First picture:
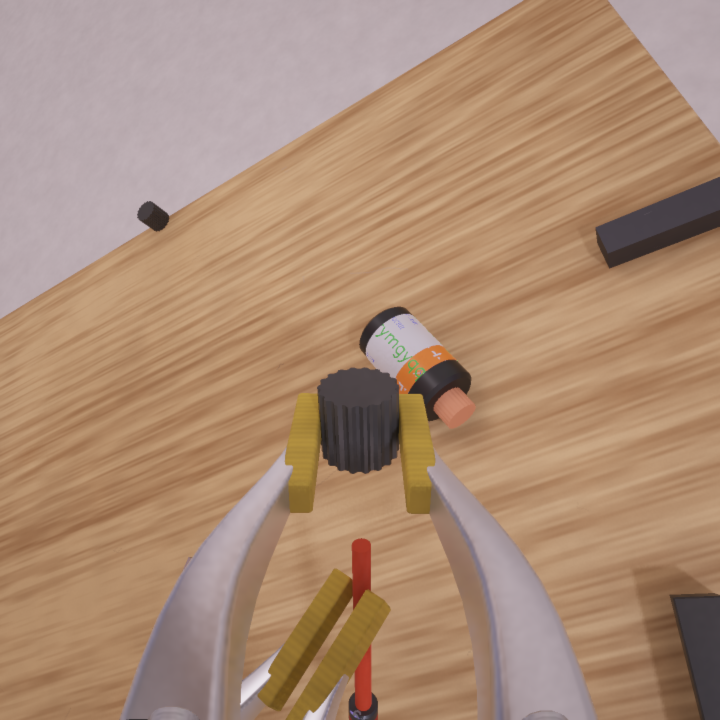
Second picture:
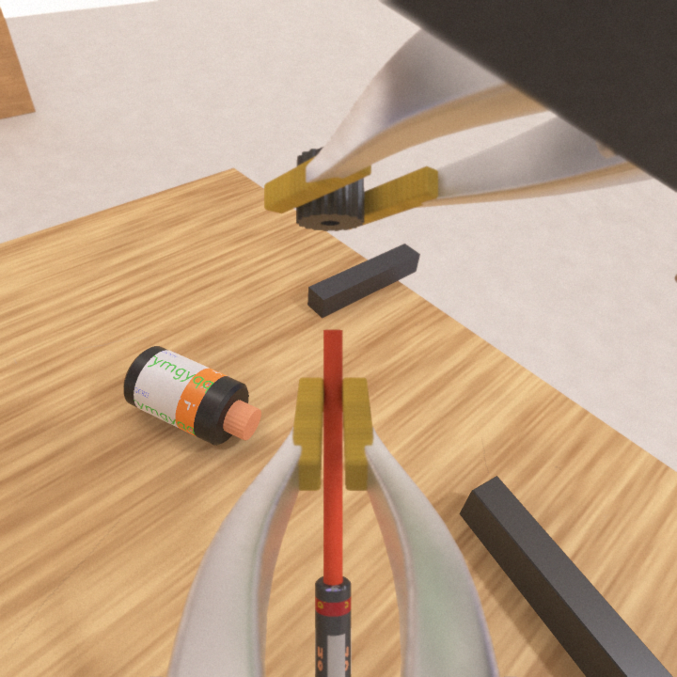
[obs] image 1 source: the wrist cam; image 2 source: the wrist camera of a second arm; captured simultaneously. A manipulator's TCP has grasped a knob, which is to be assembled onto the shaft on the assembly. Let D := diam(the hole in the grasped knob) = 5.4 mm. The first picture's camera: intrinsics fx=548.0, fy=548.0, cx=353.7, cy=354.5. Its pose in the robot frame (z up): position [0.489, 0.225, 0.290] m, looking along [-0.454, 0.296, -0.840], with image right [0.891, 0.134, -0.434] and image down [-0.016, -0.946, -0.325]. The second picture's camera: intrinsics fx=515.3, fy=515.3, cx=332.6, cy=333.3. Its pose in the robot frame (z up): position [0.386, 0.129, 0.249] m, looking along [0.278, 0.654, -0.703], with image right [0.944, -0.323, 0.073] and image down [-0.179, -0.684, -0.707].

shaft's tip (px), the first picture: [361, 545]
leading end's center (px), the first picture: [360, 449]
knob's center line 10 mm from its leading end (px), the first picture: [359, 414]
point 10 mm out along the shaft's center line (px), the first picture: [361, 515]
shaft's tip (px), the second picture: [333, 330]
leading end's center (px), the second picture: [330, 223]
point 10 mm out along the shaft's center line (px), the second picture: [333, 293]
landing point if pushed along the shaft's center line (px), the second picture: [330, 330]
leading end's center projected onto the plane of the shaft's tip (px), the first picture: [361, 542]
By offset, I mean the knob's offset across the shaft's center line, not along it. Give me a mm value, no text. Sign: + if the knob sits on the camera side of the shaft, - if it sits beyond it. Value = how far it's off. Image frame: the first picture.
-1.2
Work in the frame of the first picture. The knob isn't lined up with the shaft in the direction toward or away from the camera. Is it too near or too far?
Too far
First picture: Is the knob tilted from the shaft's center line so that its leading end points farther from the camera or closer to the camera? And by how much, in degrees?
1.0° farther
